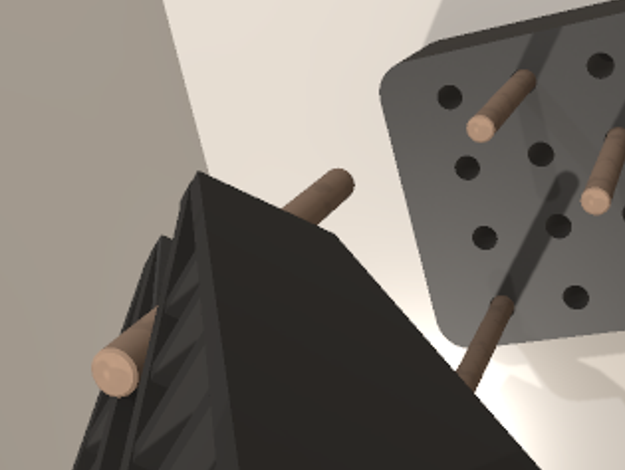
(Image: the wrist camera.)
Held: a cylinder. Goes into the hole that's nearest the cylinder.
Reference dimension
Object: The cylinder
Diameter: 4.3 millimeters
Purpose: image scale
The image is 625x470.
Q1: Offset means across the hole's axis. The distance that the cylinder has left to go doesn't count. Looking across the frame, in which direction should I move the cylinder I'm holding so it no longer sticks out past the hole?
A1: To the left.

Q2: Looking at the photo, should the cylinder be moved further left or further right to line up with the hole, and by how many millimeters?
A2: Further left, 1.6 mm

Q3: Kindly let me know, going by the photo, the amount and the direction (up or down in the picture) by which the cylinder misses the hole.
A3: Up, 2.8 mm

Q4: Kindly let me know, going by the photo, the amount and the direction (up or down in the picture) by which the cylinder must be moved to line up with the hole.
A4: Down, 2.8 mm
